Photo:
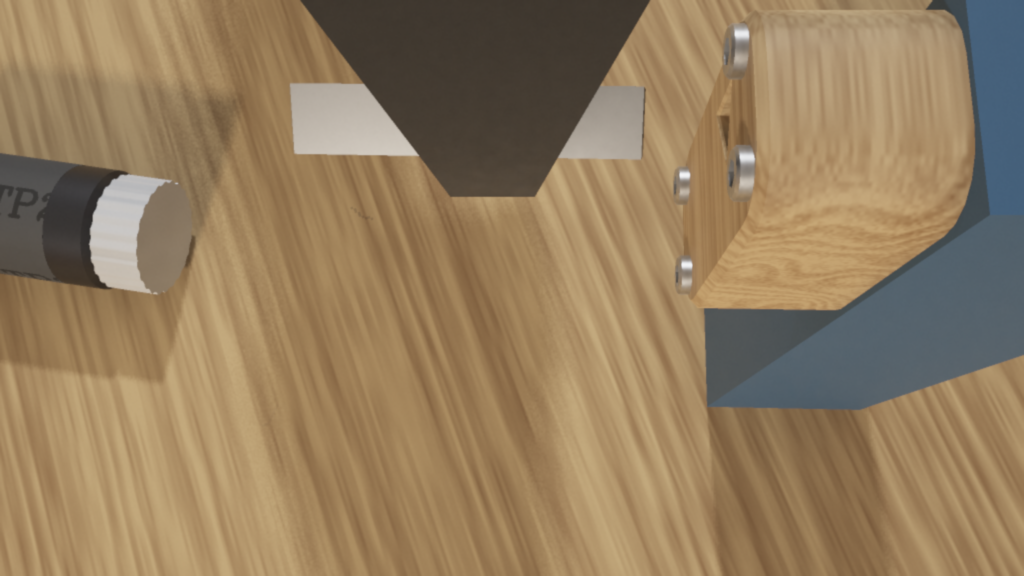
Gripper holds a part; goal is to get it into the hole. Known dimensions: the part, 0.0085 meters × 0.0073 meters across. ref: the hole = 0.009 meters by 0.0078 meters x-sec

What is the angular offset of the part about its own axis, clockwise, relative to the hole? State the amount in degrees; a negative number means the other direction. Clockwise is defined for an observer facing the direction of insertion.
0

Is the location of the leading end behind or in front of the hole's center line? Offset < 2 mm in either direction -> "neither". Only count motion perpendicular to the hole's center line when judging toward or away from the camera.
neither

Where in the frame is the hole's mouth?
[724, 119]

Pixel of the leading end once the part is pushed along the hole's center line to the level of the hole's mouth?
[723, 121]

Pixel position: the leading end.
[643, 121]

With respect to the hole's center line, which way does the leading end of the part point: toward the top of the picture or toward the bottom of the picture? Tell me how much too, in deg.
0°

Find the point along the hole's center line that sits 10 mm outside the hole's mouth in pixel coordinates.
[639, 118]

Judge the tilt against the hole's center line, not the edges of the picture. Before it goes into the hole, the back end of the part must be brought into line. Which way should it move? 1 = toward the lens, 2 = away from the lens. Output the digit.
1

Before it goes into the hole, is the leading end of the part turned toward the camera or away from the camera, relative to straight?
toward

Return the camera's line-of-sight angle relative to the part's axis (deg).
88°
